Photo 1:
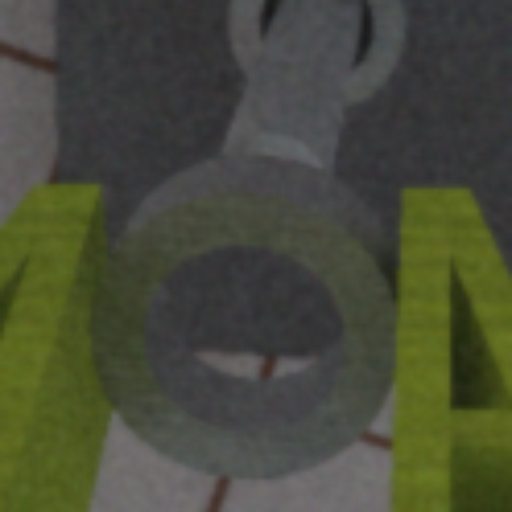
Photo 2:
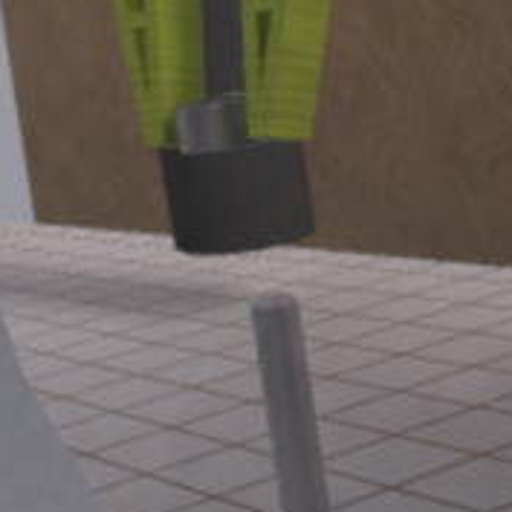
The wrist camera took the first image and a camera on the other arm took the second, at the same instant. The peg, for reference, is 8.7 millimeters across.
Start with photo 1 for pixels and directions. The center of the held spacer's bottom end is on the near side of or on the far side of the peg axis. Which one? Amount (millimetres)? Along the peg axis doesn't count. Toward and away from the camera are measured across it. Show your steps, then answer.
Photo 1: leading end at (257, 292), peg at (268, 192)
Photo 2: leading end at (229, 143), peg at (272, 296)
Let g be the gap along the axis, d the offset away from photo 1's camera, and s the offset to the right in photo 1
s ≈ 1.1 mm
In photo 1 it looks 6.0 mm out along the axis: 0.33 g + 0.94 d - 0.01 s = 6.0
In photo 2 it looks 27.8 mm out along the axis: 0.98 g + 0.14 d + 0.15 s = 27.8
Solving: g = 28.7 mm, d = -3.7 mm
Answer: near side, 3.7 mm

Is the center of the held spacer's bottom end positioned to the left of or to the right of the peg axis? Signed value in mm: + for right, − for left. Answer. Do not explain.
1.1
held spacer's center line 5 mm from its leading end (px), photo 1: (249, 321)
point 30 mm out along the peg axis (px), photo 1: (222, 347)
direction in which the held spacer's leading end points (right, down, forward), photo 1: [0.01, -0.37, 0.93]
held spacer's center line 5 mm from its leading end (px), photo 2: (224, 116)
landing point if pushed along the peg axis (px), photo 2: (253, 300)
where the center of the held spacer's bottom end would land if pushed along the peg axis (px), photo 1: (295, 152)
